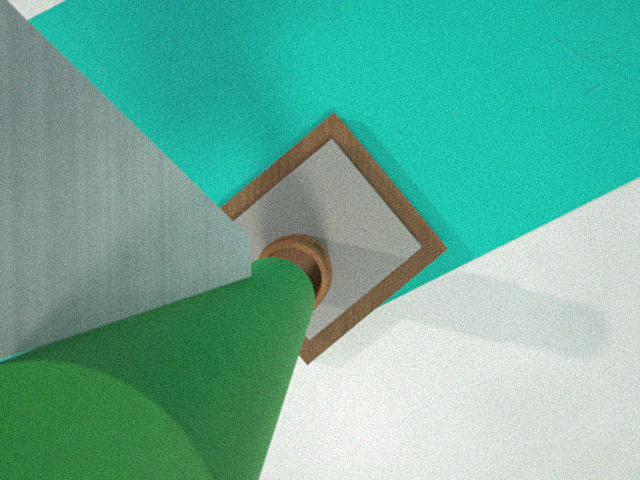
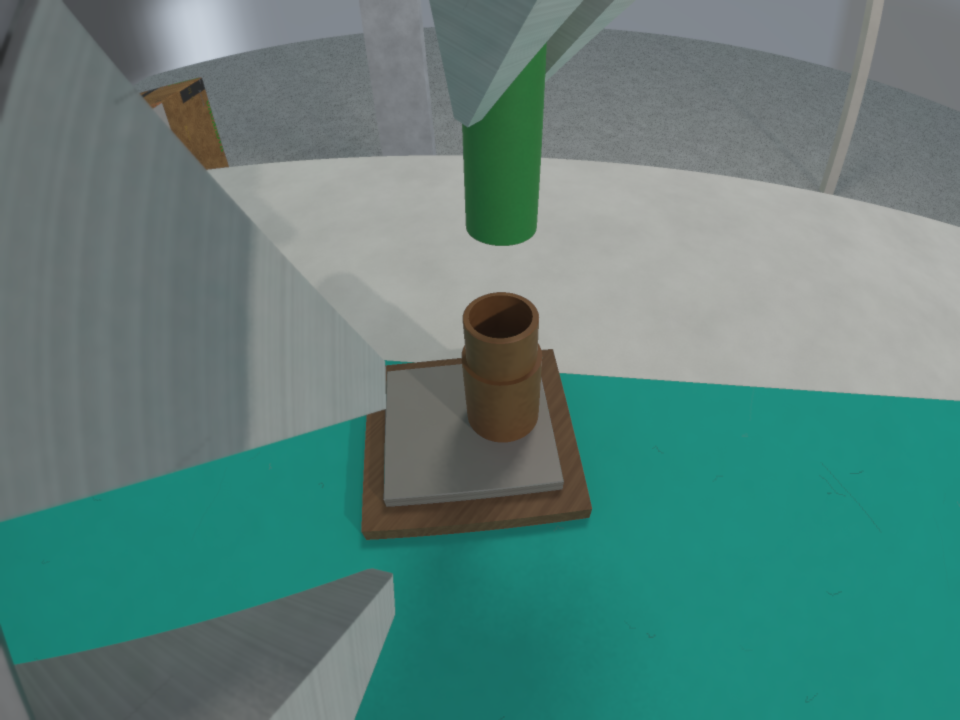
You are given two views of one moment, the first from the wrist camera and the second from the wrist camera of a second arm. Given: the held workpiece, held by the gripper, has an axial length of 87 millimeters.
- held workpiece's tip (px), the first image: (272, 299)
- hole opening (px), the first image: (289, 280)
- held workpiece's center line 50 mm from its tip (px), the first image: (218, 357)
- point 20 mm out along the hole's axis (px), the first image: (284, 288)
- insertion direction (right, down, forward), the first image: [0.00, -0.02, 1.00]
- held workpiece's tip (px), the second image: (501, 225)
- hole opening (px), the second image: (500, 315)
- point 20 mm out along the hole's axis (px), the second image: (499, 274)
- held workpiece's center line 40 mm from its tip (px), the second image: (502, 111)
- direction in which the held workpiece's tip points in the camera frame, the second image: [0.02, 0.66, 0.75]
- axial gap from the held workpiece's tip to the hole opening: 40.7 mm
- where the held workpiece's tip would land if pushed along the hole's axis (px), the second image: (503, 317)
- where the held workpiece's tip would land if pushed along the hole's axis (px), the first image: (286, 280)
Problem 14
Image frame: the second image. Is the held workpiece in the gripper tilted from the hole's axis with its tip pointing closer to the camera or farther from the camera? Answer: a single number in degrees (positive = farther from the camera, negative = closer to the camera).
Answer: 1
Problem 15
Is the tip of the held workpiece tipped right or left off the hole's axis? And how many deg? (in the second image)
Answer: left, 2 degrees
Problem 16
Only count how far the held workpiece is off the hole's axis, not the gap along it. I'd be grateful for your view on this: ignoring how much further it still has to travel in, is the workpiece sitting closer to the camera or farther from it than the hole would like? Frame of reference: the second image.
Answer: closer
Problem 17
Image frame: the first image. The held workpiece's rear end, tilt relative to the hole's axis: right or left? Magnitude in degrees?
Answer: left, 2 degrees
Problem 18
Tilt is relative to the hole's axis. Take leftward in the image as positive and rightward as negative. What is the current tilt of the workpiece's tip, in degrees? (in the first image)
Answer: -2°
